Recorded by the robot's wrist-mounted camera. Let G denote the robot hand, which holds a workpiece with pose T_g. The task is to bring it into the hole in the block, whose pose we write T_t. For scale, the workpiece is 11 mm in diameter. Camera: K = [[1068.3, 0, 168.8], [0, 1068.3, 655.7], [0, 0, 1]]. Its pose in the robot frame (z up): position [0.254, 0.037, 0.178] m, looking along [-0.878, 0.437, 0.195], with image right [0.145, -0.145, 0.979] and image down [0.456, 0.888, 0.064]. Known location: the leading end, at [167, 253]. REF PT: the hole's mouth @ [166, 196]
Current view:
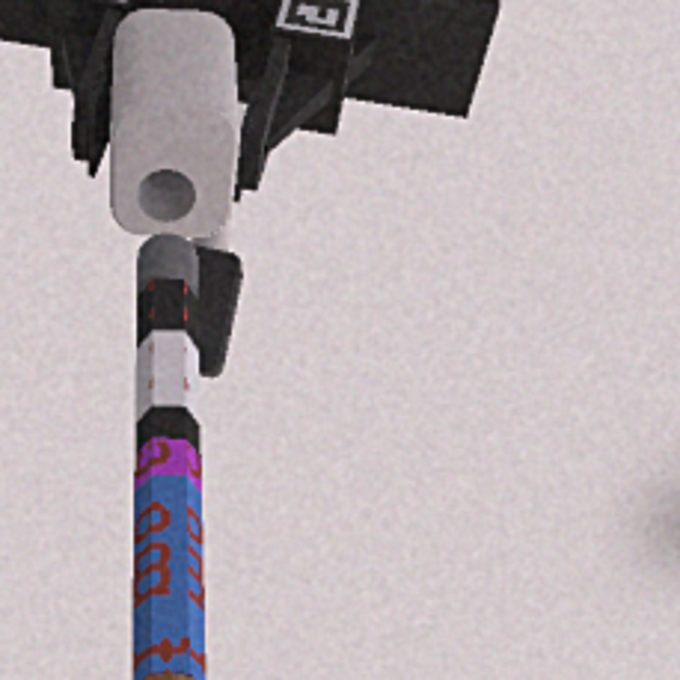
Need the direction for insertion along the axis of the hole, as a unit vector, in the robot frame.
[-0.85, -0.53, 0.04]
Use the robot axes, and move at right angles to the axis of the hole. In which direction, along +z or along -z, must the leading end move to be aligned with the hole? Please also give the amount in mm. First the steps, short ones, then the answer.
Move right ≈ -0.1 mm, along [0.14, -0.15, 0.98]
Move to the far side ≈ 0.5 mm, along [-0.51, 0.83, 0.20]
z: -0.1 × 0.98 + 0.5 × 0.2 = 0.0 mm
Answer: 0.0 mm
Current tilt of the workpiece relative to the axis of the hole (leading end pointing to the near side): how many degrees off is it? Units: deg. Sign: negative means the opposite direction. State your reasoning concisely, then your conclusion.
If it were straight, the workpiece would be seen about 38° from end-on
It's seen about 42° from end-on
Its tail end leans 42 - 38 = 4° to the far side, so its leading end points to the near side
Answer: 4
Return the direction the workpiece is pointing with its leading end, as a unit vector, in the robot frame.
[-0.81, -0.58, 0.03]
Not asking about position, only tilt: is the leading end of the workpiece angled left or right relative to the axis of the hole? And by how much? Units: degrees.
0°
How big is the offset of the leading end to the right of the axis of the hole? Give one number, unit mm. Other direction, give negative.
0.1
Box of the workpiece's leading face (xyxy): [143, 233, 191, 272]
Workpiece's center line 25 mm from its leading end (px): [167, 355]
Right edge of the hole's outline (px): [195, 196]
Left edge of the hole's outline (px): [136, 196]
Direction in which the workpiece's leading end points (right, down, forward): [0.00, -0.89, 0.46]
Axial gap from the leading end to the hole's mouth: 17.5 mm
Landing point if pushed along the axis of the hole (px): [166, 194]
